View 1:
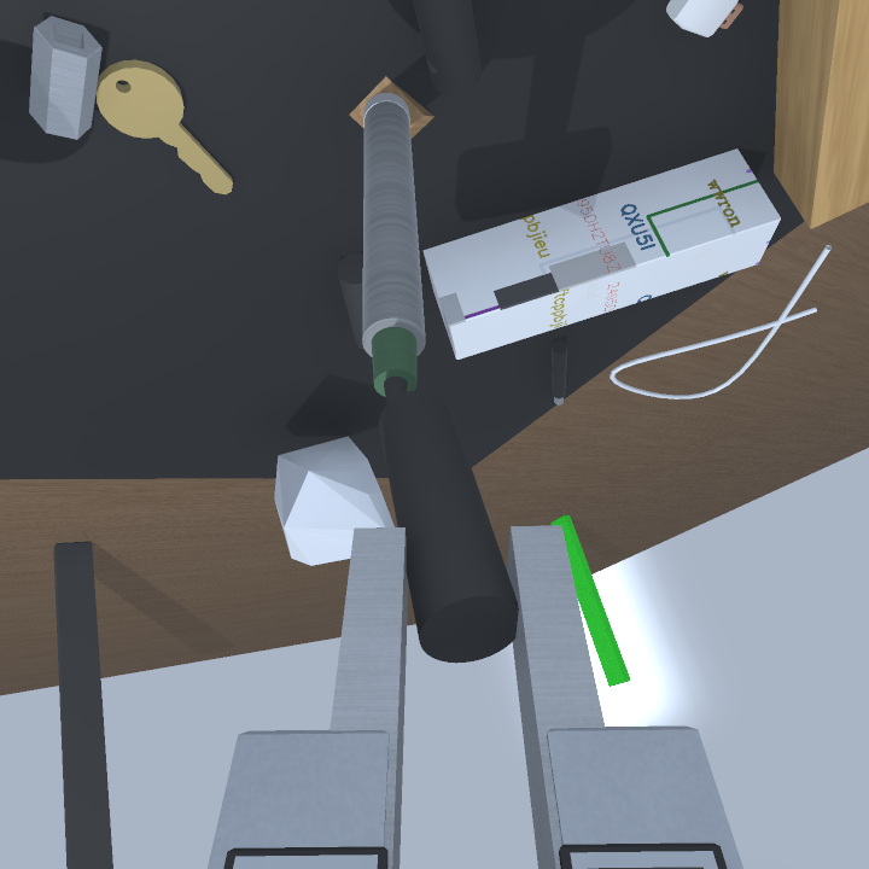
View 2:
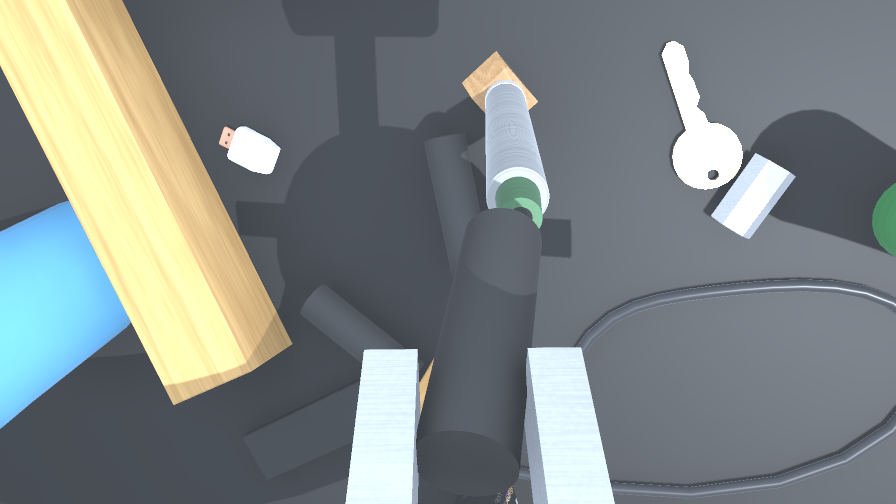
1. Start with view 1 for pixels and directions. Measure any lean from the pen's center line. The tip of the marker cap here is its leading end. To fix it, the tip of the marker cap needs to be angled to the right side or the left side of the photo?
It needs to be angled to the right side.

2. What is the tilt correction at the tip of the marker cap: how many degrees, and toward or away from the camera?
15° toward the camera

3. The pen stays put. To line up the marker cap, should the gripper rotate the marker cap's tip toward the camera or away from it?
Rotate the tip 15° toward the camera.

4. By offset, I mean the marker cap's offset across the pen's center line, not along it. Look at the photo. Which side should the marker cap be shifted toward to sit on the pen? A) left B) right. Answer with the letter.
A
